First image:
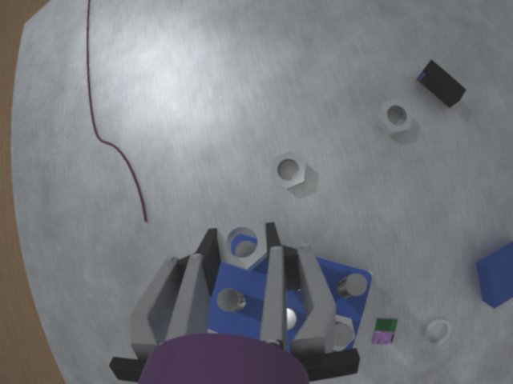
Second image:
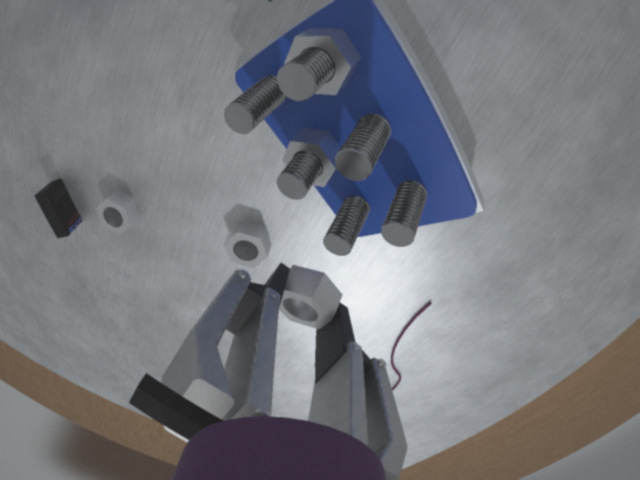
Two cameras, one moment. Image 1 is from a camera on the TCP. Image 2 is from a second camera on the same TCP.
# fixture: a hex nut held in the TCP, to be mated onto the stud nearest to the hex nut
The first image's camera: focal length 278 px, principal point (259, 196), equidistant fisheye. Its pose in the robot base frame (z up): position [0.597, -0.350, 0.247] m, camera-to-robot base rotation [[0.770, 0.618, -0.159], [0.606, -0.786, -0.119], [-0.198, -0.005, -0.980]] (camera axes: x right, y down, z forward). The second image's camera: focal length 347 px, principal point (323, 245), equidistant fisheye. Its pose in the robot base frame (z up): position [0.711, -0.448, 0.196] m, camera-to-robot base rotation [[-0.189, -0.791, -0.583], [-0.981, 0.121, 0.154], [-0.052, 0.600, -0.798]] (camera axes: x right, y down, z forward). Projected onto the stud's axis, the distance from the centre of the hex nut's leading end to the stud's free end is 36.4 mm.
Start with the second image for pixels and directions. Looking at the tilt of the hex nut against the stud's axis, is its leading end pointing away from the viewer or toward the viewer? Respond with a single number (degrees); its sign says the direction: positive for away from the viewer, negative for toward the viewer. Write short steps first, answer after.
If it were straight, the hex nut would be seen about 61° from end-on
It's seen about 59° from end-on
Its rear end leans 61 - 59 = 2° toward the viewer, so its leading end points away from the viewer
Final answer: 2

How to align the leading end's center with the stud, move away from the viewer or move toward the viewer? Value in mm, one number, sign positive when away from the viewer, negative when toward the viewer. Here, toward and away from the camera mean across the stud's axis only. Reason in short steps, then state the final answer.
The second image: leading end at (312, 286), stud at (336, 246)
The first image: leading end at (245, 246), stud at (246, 251)
Let g be the gap along the axis, d the offset away from the second image's camera, and s the offset to the right in the second image
s ≈ -2.0 mm
In the second image it looks 26.1 mm out along the axis: 0.8 g + 0.6 d = 26.1
In the first image it looks 3.2 mm out along the axis: 0.24 g + 0.95 d + 0.19 s = 3.2
Solving: g = 36.8 mm, d = -5.5 mm
Final answer: 5.5
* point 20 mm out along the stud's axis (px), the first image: (243, 246)
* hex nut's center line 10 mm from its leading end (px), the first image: (243, 244)
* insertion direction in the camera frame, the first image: [0.07, 0.39, 0.92]
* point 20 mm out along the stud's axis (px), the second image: (324, 270)
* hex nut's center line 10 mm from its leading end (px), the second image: (305, 300)
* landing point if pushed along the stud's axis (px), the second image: (335, 240)
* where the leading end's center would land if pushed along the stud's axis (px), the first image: (250, 256)

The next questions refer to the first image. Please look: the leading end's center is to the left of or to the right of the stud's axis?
right

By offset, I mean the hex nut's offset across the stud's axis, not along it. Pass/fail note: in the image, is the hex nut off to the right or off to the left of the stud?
Off to the right

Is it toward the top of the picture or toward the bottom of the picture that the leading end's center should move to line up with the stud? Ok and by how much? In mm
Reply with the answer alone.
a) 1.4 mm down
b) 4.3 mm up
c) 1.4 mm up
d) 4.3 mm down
b

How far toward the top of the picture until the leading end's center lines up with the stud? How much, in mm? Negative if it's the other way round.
4.3
